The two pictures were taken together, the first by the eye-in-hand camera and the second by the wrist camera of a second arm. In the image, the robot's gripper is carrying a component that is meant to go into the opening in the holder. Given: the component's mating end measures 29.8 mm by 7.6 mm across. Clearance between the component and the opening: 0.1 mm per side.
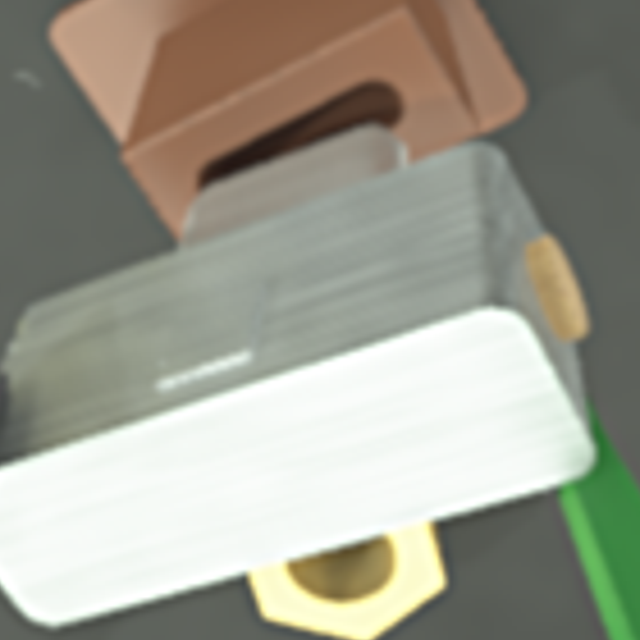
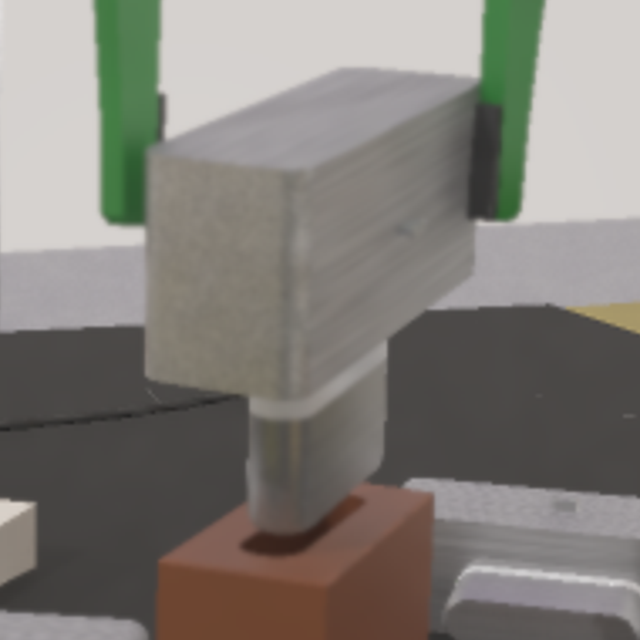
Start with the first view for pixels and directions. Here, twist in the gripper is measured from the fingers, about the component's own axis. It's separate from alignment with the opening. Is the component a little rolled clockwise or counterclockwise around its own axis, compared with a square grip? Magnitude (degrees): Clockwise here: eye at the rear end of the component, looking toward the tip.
27 degrees counterclockwise

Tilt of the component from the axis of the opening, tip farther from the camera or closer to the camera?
Closer

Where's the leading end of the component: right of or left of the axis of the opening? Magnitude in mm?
0.1 mm left

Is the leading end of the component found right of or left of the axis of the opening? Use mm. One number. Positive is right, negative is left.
-0.1

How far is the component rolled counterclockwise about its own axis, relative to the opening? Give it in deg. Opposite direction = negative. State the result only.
-3

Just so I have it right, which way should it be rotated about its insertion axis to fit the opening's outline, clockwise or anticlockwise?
Anticlockwise

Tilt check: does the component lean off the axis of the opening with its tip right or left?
Right

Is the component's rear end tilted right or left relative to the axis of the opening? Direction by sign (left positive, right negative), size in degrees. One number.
4

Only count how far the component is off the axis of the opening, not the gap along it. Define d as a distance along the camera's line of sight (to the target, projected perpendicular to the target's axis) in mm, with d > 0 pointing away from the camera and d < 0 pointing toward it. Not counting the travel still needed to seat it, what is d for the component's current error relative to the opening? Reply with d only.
2.3
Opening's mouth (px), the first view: (298, 146)
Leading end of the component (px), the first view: (297, 180)
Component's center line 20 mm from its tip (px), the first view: (281, 286)
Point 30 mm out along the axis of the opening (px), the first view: (296, 287)
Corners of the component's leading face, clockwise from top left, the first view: (188, 194), (384, 118), (410, 164), (214, 237)
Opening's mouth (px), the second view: (305, 522)
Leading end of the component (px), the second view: (317, 491)
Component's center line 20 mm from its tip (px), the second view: (322, 331)
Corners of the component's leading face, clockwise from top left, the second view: (241, 526), (333, 450), (387, 459), (299, 537)
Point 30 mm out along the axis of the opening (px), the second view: (313, 277)
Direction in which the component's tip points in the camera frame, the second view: [-0.01, 0.96, 0.29]
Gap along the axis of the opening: 4.5 mm
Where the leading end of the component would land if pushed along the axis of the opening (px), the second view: (316, 527)
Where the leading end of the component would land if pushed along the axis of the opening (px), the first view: (297, 162)
